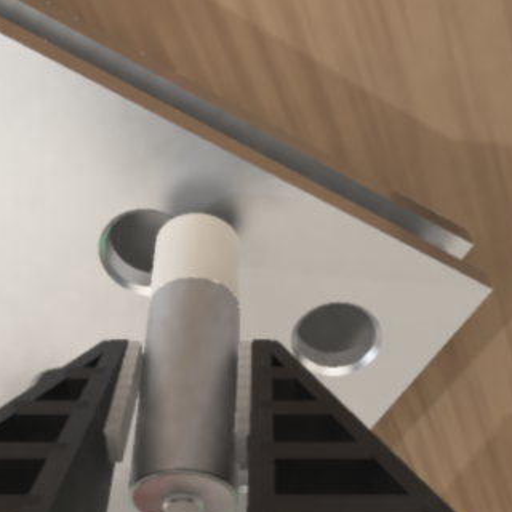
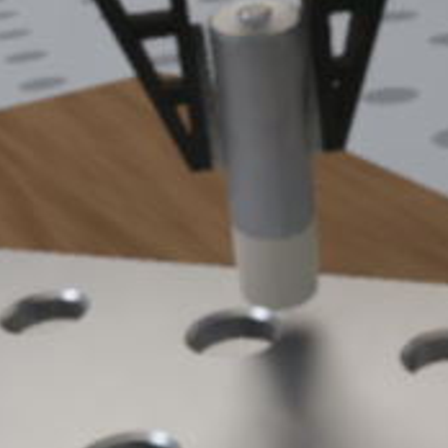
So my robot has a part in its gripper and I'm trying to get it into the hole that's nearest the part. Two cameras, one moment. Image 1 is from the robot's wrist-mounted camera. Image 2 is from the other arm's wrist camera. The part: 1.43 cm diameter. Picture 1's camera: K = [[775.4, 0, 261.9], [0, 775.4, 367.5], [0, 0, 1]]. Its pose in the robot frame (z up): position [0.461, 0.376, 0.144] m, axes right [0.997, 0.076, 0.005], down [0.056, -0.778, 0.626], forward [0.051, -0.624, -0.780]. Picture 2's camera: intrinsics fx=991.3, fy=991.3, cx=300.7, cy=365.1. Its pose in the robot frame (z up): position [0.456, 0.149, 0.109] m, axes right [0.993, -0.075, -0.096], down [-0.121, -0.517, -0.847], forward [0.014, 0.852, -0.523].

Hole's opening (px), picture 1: (148, 253)
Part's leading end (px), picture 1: (198, 245)
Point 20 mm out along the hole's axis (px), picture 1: (134, 318)
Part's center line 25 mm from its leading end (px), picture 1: (191, 355)
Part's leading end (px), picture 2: (279, 287)
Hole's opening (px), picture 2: (233, 331)
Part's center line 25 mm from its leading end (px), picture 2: (268, 166)
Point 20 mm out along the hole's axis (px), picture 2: (217, 228)
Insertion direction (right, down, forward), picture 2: [0.10, 0.85, 0.52]
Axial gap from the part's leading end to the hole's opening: 5 mm
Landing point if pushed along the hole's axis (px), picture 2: (282, 311)
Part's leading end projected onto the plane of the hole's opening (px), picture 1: (200, 231)

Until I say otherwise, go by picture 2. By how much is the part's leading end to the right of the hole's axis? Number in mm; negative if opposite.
+9

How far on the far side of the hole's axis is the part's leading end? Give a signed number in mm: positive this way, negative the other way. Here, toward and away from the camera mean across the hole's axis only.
+5

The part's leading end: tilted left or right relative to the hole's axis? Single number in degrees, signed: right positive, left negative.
-1

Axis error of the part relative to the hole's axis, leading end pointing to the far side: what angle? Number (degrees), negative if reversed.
+11
